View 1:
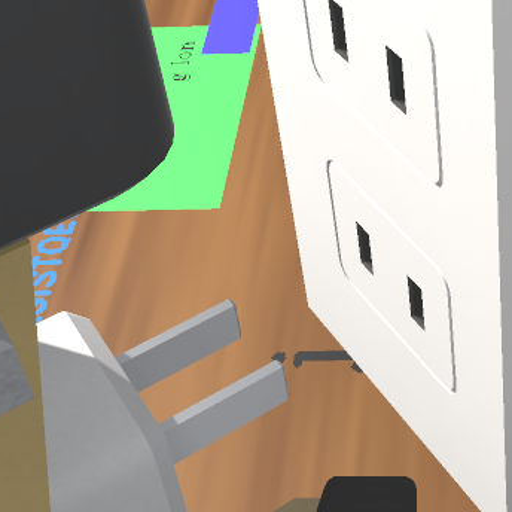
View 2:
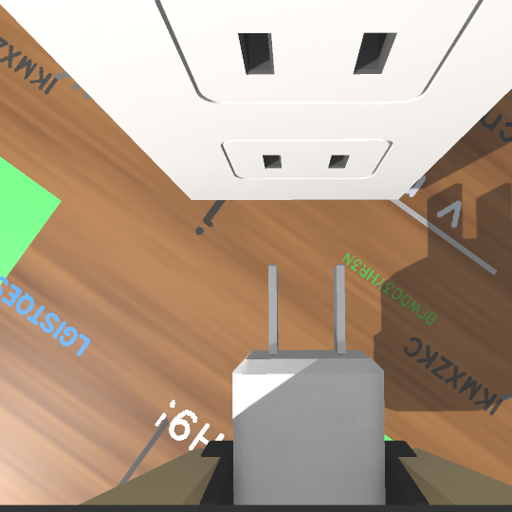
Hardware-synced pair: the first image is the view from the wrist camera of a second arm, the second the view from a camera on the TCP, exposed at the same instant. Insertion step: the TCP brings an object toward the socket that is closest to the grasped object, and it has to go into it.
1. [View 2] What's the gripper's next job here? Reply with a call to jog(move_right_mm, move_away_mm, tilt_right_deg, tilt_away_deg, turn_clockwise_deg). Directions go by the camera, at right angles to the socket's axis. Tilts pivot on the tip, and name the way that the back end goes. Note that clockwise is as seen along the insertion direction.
jog(0.0, -0.4, 0, 0, 0)
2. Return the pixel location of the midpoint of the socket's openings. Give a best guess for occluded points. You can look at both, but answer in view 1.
(389,275)
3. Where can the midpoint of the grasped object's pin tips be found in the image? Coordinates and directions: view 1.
(260,347)
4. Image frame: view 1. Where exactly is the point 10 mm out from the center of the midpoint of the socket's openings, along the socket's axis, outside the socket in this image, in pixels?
(326,309)
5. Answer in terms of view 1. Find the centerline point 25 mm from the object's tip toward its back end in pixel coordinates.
(76,446)
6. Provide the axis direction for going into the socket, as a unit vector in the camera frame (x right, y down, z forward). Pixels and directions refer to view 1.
[0.81, -0.38, 0.44]
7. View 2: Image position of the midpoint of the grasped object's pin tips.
(305,265)
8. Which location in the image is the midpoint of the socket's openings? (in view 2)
(305,162)
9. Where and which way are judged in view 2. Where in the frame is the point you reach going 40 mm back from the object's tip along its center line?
(307,473)
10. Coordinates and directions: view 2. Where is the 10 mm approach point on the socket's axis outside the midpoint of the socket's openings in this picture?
(305,213)
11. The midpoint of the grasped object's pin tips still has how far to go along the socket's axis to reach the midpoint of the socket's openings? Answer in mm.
19.9 mm
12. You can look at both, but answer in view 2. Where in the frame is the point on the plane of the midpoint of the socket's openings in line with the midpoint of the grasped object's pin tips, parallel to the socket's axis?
(305,162)
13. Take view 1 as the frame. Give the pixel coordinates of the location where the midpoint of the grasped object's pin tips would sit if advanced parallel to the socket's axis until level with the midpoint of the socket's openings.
(390,277)
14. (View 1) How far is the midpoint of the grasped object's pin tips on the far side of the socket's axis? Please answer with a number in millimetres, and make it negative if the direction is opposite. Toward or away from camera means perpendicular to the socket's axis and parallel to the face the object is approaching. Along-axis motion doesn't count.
0.3
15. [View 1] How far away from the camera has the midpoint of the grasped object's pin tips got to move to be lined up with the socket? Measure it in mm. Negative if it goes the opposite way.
-0.3
